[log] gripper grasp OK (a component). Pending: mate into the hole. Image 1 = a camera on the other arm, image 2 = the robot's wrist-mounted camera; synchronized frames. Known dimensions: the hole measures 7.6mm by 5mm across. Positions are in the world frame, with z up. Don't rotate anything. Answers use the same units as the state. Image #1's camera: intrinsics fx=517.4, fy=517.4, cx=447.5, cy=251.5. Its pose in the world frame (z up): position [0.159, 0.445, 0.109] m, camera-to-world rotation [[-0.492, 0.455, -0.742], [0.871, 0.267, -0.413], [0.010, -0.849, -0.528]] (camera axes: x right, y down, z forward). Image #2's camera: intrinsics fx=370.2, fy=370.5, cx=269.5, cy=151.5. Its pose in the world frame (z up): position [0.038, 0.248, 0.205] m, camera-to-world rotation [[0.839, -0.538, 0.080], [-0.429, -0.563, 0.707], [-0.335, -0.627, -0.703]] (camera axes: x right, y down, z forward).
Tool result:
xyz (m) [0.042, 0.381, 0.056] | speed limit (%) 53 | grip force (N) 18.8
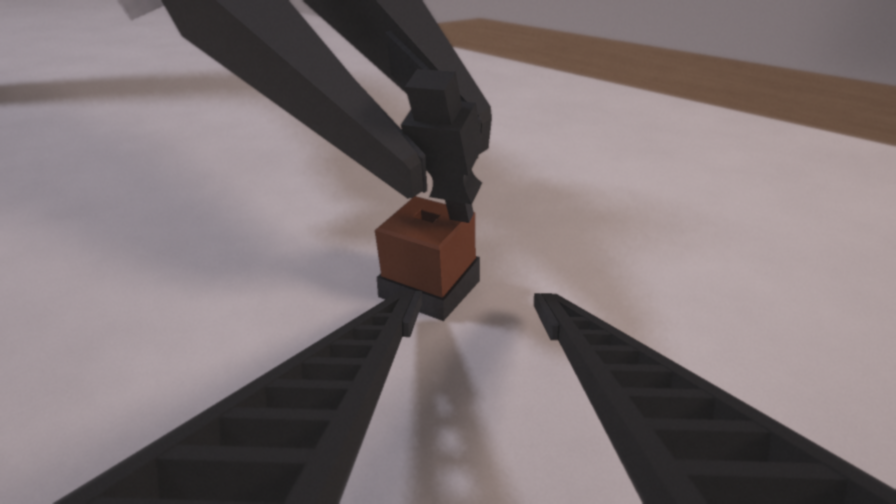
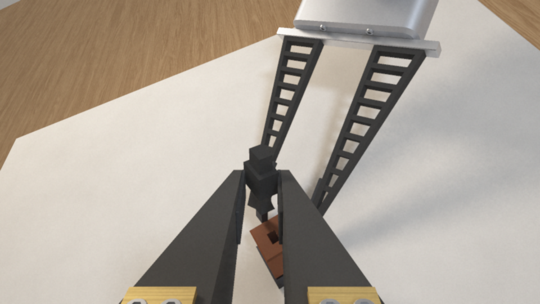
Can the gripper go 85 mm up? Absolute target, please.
[0.042, 0.381, 0.141]
